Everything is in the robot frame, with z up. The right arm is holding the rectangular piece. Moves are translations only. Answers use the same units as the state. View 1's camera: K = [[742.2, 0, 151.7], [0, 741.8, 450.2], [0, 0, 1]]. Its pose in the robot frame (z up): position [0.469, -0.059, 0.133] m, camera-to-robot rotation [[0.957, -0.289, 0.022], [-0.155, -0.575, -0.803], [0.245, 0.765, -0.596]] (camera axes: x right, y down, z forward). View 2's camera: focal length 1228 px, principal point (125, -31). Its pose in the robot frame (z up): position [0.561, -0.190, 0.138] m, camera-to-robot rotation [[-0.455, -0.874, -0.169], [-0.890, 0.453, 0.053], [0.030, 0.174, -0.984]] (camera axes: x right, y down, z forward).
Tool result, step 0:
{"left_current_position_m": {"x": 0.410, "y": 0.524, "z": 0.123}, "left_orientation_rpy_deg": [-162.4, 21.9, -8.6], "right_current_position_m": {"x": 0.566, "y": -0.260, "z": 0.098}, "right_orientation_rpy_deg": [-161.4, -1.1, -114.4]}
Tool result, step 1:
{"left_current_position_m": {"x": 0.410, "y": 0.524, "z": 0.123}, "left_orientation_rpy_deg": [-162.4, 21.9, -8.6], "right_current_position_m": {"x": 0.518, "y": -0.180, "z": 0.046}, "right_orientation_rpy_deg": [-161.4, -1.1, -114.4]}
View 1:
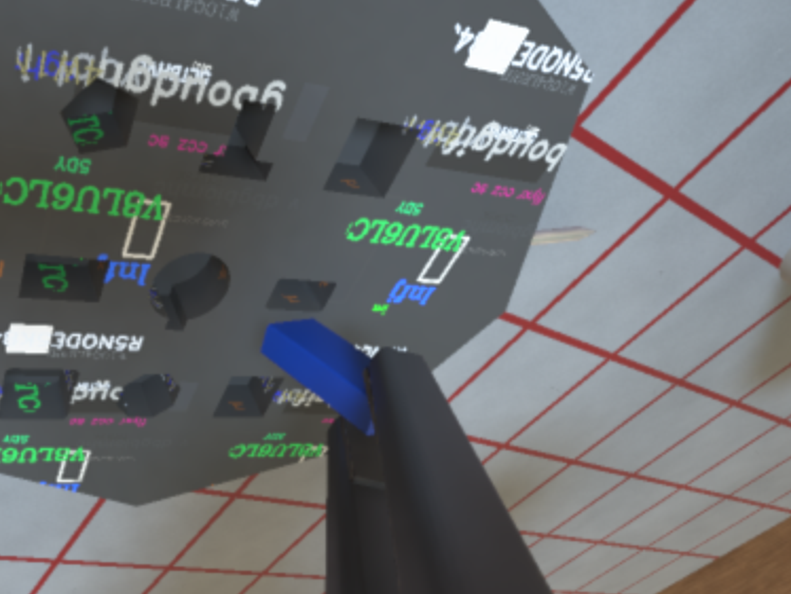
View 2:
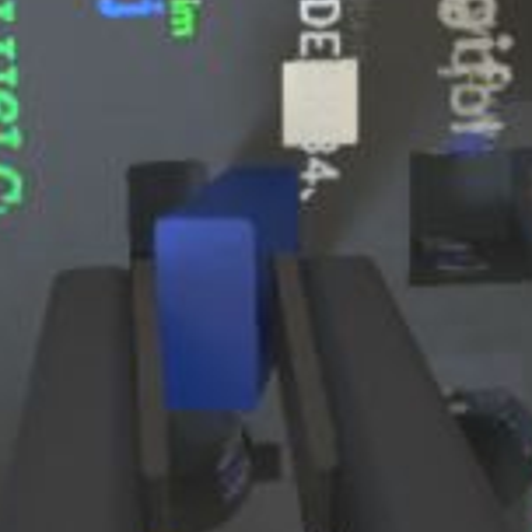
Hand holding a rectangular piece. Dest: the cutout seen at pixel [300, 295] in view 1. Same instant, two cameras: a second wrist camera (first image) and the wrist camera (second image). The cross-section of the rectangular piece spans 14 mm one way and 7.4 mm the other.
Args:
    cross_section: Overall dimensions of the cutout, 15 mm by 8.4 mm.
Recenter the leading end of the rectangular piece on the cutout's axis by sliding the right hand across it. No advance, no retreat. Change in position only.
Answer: {"x": 0.004, "y": 0.008, "z": 0.000}
